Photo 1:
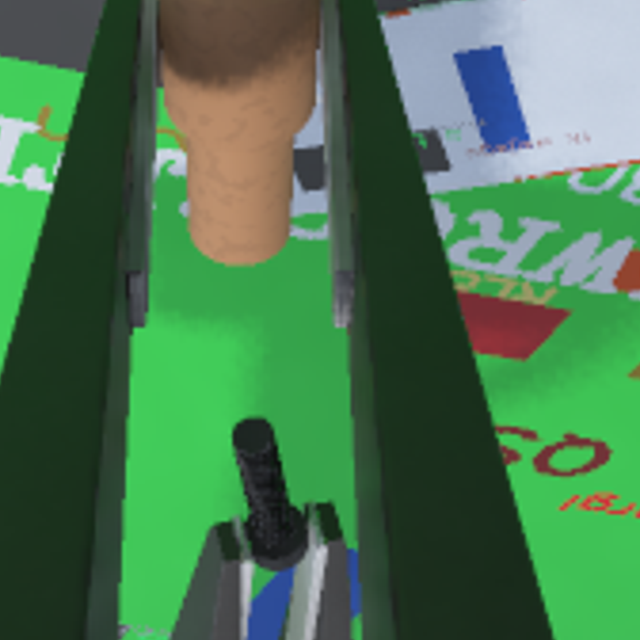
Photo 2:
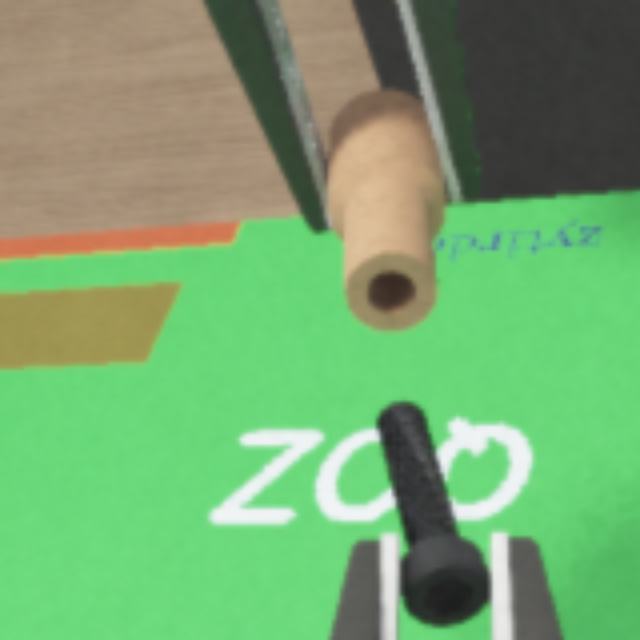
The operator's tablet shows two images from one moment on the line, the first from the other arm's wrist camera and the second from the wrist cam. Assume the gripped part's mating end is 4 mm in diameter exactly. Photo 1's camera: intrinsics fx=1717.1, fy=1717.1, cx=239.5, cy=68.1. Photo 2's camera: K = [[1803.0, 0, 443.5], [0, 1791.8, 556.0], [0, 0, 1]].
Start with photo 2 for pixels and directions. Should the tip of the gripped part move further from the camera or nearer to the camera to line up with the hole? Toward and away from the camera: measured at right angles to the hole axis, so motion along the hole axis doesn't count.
Further
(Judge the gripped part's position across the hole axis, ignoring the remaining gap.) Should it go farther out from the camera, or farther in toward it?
Farther out from the camera, 3.9 mm.
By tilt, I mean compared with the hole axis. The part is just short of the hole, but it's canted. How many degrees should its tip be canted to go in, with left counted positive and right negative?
-7°
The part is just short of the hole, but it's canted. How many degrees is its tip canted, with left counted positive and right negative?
+7°
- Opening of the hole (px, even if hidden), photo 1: (240, 224)
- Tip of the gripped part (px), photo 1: (252, 434)
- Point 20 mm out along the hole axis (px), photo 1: (240, 366)
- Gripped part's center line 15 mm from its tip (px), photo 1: (271, 514)
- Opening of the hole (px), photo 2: (391, 292)
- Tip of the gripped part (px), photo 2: (400, 420)
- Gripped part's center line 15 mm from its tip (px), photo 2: (433, 542)
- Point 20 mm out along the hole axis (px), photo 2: (397, 423)
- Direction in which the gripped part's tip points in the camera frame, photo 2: [-0.17, -0.63, 0.76]
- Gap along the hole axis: 25.1 mm
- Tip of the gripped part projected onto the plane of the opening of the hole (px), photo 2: (393, 254)
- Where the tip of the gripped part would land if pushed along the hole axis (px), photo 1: (254, 261)
